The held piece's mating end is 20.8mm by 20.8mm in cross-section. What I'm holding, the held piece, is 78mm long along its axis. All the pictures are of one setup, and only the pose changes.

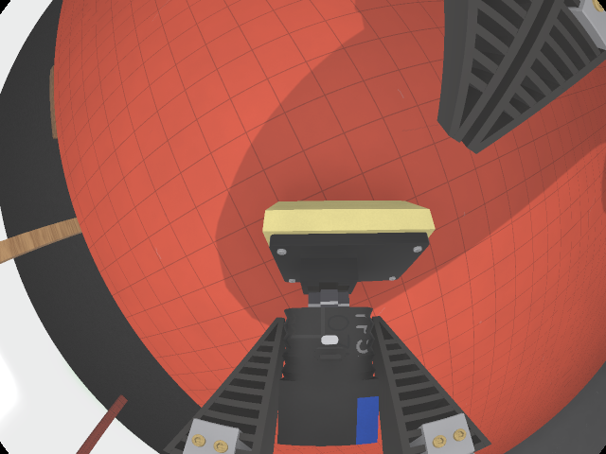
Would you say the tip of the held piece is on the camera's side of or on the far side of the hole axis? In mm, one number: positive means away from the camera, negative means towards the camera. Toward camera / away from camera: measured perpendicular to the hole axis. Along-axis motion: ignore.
0.0
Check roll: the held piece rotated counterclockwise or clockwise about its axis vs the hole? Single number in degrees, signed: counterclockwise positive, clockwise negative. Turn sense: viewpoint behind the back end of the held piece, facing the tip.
0.0
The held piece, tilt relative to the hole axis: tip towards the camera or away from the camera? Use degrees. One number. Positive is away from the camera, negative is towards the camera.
0.0
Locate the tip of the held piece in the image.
[328, 294]
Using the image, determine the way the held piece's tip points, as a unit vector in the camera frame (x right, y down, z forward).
[0.02, -0.86, 0.50]

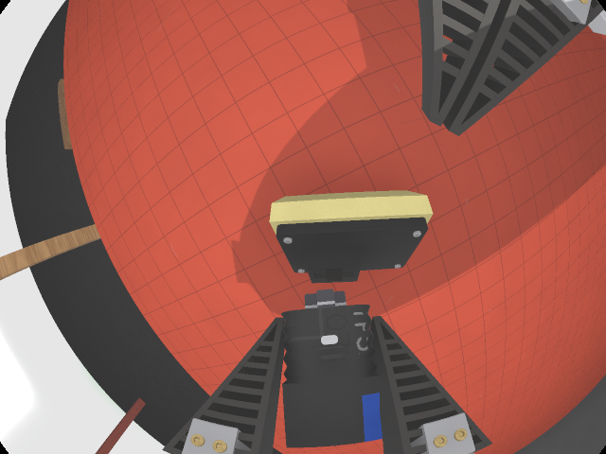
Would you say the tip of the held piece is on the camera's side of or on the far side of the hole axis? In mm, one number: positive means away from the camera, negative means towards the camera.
-3.6
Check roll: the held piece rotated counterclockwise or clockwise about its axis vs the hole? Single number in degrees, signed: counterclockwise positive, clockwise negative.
-4.2
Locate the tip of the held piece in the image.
[324, 294]
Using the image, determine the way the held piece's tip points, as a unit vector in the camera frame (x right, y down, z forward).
[-0.06, -0.86, 0.51]

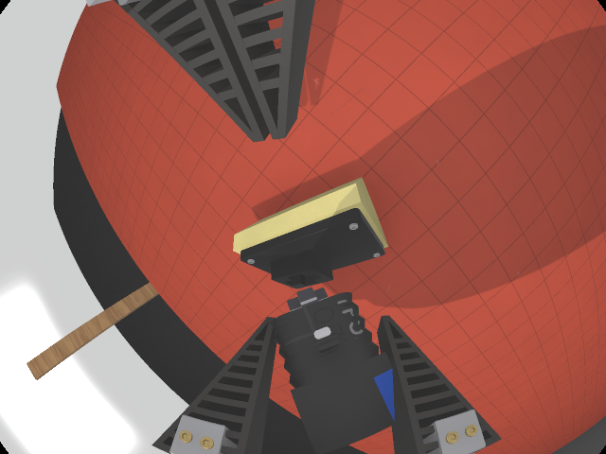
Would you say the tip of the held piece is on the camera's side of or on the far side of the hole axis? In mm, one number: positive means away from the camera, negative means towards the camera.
-13.7
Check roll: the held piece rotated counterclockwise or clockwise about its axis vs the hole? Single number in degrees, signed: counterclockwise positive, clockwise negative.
-27.3
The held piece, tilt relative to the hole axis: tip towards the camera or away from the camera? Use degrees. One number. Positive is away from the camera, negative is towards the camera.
9.3
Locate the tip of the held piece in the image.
[305, 296]
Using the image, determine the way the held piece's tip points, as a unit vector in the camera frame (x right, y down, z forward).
[-0.34, -0.71, 0.61]

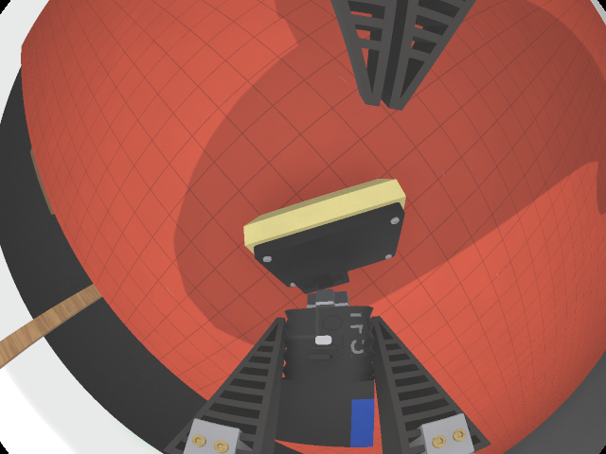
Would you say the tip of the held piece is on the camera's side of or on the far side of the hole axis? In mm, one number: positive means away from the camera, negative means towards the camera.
-2.2
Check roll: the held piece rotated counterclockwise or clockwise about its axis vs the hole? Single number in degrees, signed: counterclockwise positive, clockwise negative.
2.1
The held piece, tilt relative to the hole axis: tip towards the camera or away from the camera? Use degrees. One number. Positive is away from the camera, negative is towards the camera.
-1.0
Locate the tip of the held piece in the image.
[328, 294]
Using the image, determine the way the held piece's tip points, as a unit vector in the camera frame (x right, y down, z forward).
[0.02, -0.86, 0.50]

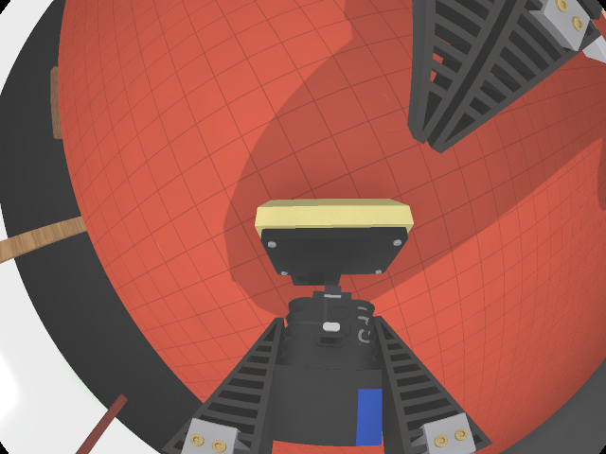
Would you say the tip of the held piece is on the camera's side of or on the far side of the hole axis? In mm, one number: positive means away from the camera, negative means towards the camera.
-2.5
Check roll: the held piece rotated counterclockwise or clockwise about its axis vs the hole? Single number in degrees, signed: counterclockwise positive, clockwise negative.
0.0
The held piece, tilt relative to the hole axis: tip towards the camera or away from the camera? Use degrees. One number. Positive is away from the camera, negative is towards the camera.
18.6
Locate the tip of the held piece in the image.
[332, 295]
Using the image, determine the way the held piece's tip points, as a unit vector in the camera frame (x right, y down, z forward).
[0.11, -0.66, 0.75]

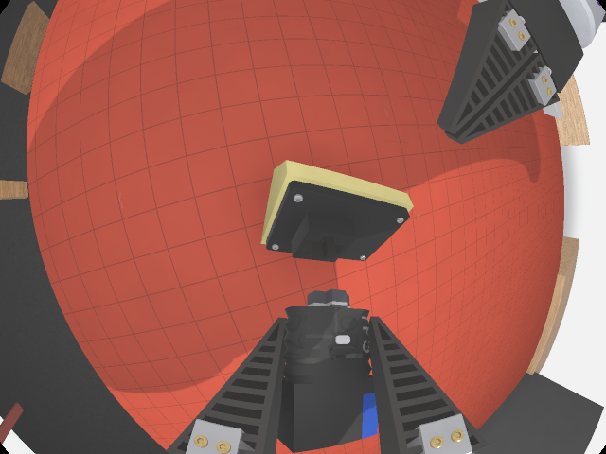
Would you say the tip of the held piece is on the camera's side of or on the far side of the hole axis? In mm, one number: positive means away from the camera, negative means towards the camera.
5.2
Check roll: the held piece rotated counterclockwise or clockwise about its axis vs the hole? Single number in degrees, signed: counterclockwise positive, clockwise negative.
-4.5
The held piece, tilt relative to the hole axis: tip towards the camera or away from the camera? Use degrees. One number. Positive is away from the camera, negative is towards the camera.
-6.0
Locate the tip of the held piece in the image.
[328, 294]
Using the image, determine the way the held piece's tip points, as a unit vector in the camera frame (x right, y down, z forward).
[0.02, -0.86, 0.50]

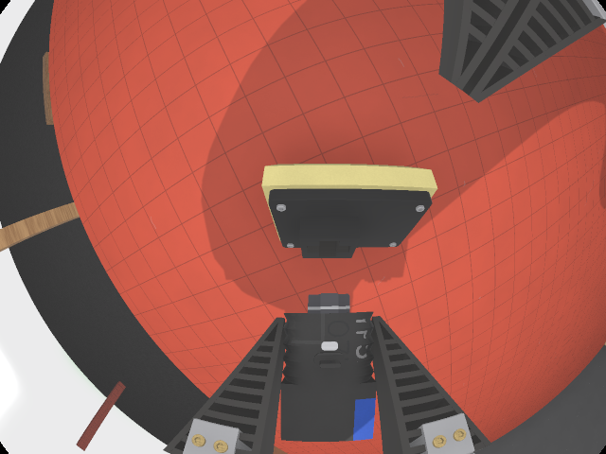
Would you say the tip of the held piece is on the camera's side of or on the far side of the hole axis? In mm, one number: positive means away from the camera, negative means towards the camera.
7.8
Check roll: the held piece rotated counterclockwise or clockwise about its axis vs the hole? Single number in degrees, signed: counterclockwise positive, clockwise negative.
1.3
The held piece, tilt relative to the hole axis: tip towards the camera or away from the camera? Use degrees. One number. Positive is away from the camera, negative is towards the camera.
-5.4
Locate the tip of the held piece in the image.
[328, 294]
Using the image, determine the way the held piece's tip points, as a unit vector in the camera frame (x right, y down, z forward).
[0.01, -0.93, 0.36]

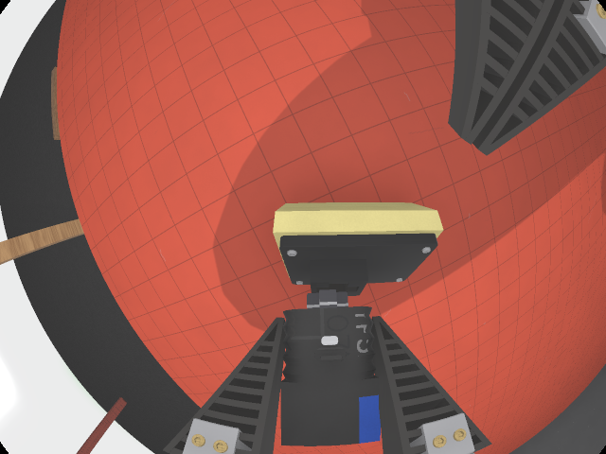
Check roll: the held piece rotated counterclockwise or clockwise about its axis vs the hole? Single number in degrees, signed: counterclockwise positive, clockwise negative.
0.0
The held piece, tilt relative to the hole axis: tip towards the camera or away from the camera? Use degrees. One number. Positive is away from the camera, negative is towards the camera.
-1.8
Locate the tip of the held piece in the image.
[326, 294]
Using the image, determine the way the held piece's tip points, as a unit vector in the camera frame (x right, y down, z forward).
[-0.01, -0.87, 0.49]
